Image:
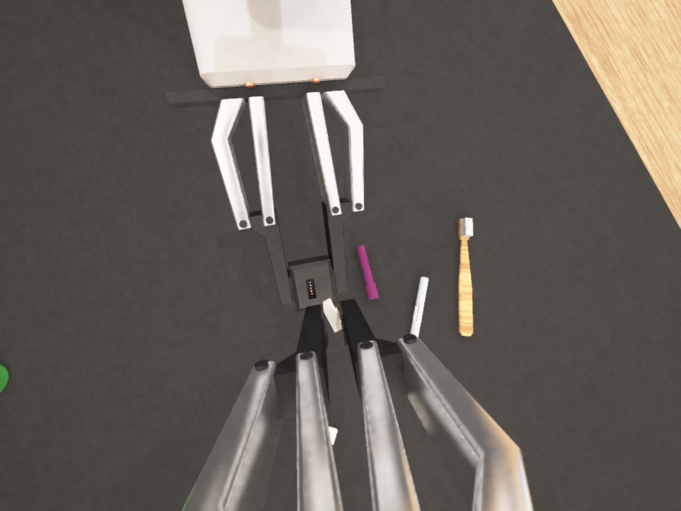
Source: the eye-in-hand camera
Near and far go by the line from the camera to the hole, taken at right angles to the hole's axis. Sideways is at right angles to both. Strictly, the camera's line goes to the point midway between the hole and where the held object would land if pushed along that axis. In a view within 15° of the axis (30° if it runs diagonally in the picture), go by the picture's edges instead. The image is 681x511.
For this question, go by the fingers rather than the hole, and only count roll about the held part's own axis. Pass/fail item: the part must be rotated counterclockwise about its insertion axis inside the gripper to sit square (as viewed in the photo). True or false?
False
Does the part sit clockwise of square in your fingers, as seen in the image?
No
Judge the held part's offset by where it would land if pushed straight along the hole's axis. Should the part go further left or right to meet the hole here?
left
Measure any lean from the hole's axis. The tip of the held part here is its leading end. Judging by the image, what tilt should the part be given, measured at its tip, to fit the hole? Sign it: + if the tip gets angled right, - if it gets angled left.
-5.7°
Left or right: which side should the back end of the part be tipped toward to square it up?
Right
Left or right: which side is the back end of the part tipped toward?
Left
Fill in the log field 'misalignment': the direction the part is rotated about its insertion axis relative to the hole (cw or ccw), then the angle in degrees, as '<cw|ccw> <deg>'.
ccw 18.4
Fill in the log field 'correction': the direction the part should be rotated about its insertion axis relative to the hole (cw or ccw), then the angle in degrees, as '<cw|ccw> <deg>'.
cw 18.4
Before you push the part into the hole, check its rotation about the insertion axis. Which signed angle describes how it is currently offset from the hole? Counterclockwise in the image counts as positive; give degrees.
+18.4°
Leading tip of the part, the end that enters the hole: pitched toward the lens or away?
Away
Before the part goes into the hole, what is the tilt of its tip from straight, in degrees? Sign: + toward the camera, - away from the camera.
-10.2°
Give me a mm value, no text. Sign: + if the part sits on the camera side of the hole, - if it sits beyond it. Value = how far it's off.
-7
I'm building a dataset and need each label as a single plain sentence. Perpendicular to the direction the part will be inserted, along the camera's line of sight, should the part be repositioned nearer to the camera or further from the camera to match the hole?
It should be repositioned nearer to the camera.
